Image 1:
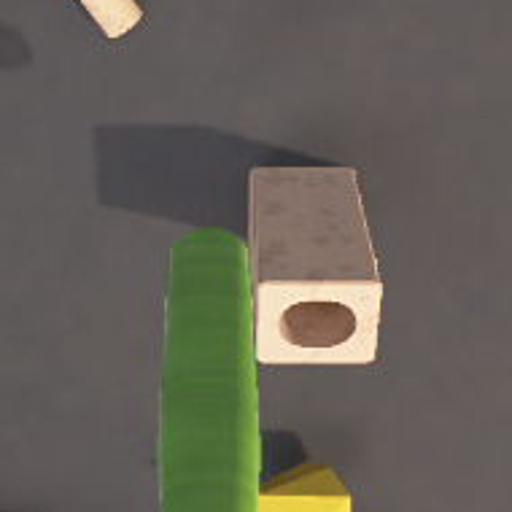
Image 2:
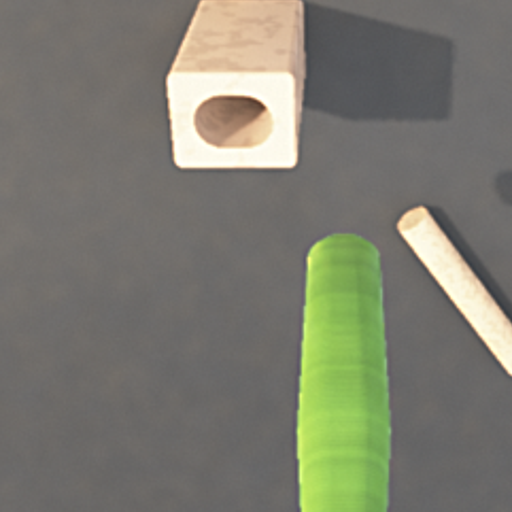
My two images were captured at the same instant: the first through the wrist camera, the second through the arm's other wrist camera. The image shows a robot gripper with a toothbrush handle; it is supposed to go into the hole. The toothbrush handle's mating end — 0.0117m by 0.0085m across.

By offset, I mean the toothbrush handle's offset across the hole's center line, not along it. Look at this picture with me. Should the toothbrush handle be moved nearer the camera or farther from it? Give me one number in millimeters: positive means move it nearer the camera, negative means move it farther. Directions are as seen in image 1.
-21.9 mm
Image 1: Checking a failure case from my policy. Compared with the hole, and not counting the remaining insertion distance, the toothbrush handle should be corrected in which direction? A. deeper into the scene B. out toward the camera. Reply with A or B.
A
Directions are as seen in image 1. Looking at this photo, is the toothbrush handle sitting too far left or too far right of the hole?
It's sitting too far left.
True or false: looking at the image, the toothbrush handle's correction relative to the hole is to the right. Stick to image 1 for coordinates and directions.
True
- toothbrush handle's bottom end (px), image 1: (208, 241)
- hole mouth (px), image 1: (317, 324)
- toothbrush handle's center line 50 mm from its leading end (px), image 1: (208, 505)
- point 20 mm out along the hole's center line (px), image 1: (330, 411)
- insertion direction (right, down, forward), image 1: [0.00, -0.50, 0.86]
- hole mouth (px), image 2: (233, 122)
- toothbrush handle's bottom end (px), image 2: (344, 246)
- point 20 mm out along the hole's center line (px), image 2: (218, 183)
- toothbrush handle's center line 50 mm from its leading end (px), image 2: (344, 479)
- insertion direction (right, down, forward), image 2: [0.00, -0.47, 0.88]
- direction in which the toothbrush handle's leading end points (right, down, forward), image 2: [0.00, -0.47, 0.88]
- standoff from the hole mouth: 5.4 mm
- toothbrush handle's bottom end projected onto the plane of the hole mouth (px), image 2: (344, 229)
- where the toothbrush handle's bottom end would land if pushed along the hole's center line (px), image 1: (208, 221)
